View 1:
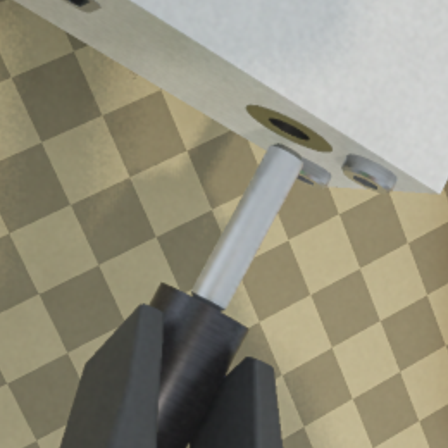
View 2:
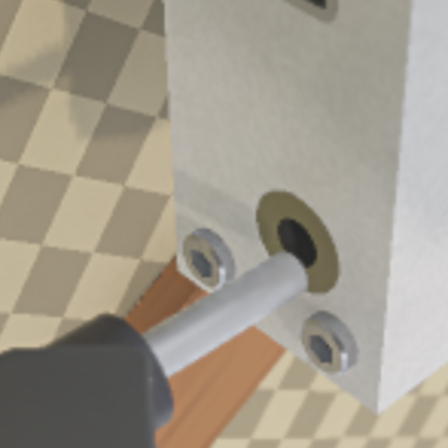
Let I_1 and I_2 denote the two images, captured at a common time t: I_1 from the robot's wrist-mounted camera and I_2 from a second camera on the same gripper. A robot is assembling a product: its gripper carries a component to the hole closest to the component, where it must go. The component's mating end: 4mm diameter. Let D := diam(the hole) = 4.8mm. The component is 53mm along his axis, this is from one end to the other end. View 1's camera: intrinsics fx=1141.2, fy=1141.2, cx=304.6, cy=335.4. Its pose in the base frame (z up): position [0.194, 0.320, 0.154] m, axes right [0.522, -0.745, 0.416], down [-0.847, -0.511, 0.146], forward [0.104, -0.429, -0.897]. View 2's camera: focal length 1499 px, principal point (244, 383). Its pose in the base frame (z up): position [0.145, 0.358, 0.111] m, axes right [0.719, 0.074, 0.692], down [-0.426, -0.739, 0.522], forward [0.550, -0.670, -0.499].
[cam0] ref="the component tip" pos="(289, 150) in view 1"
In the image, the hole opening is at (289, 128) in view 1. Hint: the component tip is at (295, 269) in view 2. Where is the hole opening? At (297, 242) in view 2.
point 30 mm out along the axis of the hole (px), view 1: (161, 389)
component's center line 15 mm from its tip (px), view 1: (219, 279)
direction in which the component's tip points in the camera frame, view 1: [0.47, -0.88, 0.06]
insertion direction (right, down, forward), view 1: [0.43, -0.90, 0.06]
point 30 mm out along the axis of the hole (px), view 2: (19, 424)
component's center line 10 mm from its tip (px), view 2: (207, 323)
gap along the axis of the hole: 2.4 mm
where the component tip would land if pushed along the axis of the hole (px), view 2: (315, 256)
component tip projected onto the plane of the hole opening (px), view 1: (299, 129)

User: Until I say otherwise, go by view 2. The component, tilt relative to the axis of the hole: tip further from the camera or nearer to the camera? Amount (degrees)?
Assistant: 1.0 deg further

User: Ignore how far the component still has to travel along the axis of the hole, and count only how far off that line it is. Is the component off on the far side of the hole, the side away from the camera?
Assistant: No

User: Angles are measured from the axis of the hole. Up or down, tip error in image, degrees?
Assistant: Down 1.9°

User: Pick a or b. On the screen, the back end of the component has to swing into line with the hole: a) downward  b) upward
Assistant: a
